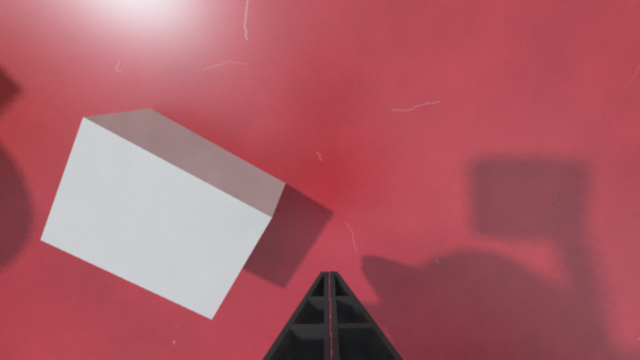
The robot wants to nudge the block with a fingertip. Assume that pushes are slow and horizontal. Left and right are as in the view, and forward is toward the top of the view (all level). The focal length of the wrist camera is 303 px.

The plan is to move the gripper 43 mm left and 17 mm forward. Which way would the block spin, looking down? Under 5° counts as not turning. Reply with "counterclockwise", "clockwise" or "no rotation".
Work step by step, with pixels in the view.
The push goes from (329, 281) to (206, 238).
In the view, it goes mostly left.
The center of mass is at (179, 207). Projected to the push's height, it's at (162, 222).
The push's line passes through the center of mass.
Pushing left, through the center of mass, slides it with almost no turn.
Answer: no rotation
